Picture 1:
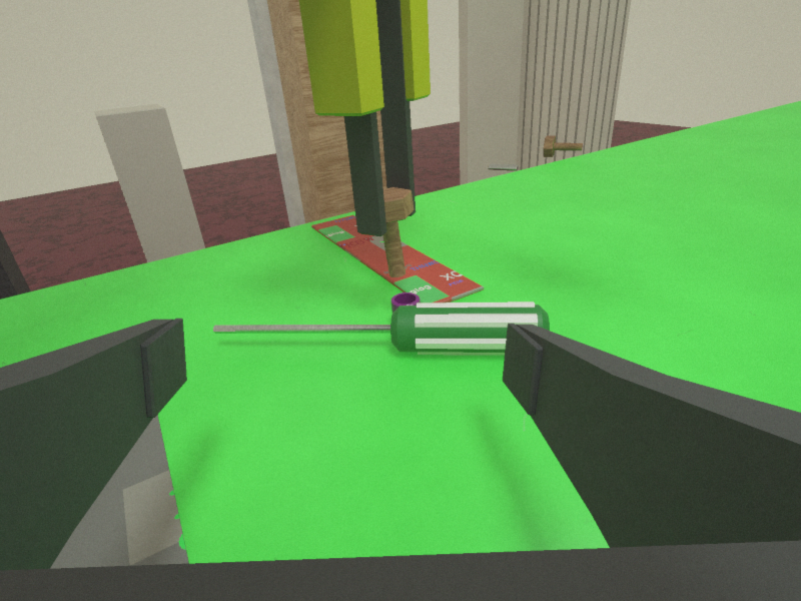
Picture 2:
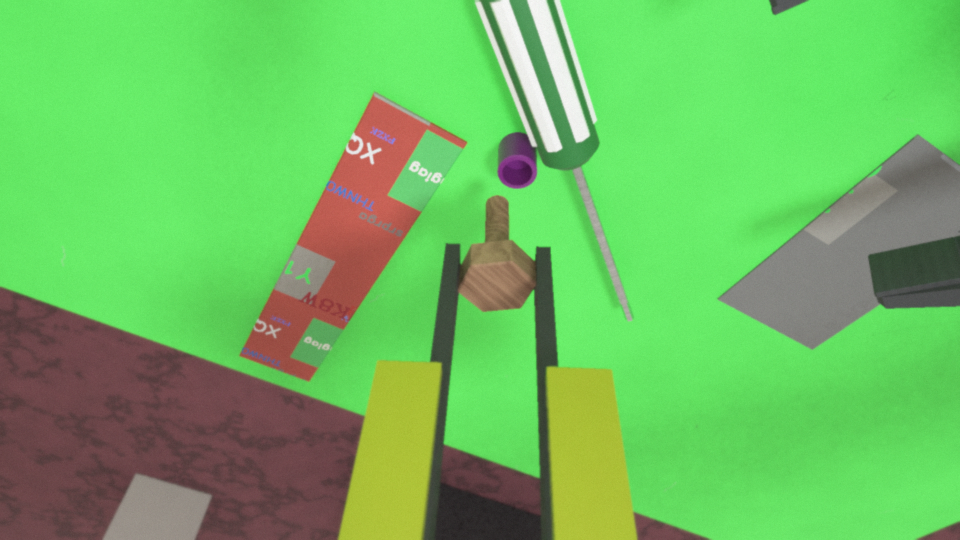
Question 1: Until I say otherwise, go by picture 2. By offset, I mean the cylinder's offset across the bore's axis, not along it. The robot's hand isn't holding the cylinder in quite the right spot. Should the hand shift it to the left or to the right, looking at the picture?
It should shift it to the right.

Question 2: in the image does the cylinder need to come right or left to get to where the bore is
right

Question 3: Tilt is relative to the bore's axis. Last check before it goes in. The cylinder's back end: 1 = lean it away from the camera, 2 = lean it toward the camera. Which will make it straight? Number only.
2

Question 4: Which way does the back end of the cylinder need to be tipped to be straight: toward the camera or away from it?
The back end needs to be tipped toward the camera.

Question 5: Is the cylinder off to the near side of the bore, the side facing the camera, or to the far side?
far

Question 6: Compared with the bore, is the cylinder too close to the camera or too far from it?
Too far
